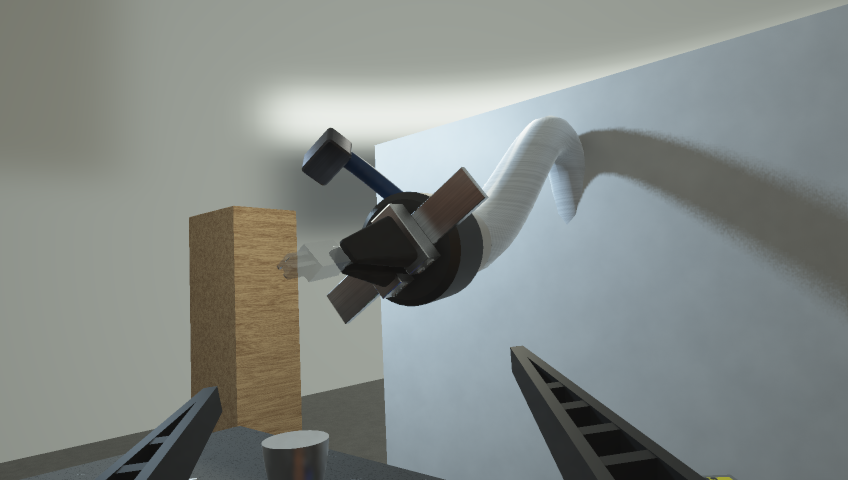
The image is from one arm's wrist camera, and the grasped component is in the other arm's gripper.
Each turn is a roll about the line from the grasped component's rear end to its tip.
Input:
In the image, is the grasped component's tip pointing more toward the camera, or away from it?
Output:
Toward

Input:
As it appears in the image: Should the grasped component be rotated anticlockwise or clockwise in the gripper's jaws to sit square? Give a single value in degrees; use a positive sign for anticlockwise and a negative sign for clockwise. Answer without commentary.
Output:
-4

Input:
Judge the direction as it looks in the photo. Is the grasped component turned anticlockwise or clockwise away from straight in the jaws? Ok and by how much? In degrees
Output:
4° anticlockwise
